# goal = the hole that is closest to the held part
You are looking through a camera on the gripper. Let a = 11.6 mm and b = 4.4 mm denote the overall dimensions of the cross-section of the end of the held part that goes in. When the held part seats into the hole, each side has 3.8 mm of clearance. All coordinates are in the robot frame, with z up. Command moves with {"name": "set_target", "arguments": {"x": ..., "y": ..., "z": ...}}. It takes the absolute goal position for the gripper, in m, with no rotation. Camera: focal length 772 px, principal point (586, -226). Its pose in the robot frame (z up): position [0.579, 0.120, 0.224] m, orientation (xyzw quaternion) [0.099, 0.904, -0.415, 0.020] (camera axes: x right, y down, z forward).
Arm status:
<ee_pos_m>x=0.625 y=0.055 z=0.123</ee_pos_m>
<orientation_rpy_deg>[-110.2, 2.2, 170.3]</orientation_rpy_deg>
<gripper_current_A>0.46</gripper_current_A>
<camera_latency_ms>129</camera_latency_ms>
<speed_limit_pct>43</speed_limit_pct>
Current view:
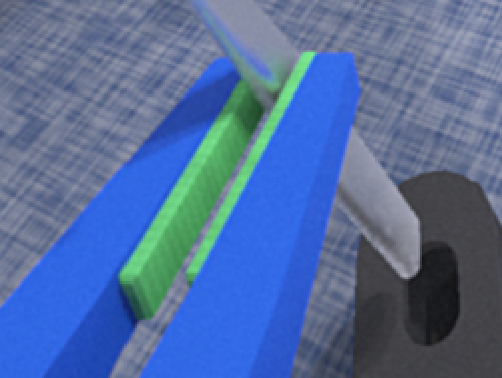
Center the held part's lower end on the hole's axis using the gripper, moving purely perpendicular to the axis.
{"name": "set_target", "arguments": {"x": 0.625, "y": 0.058, "z": 0.123}}
